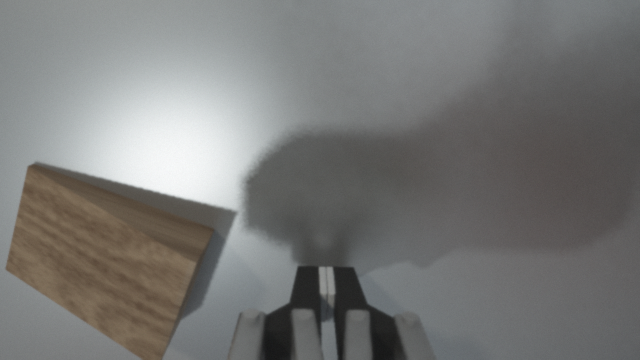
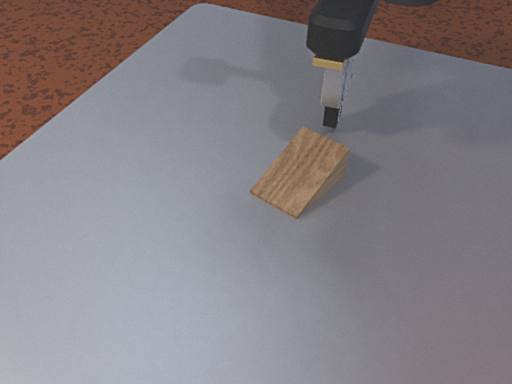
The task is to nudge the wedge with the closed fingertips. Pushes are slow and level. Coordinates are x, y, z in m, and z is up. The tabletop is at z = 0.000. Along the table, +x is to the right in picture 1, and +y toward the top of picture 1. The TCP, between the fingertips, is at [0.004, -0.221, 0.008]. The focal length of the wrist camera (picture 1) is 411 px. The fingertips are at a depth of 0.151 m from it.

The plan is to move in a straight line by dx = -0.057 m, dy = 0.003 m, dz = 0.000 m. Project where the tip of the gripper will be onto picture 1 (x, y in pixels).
[169, 275]

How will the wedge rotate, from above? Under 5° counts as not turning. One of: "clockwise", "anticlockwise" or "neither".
neither

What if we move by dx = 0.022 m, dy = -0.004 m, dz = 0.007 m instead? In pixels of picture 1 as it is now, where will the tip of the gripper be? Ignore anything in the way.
[388, 300]
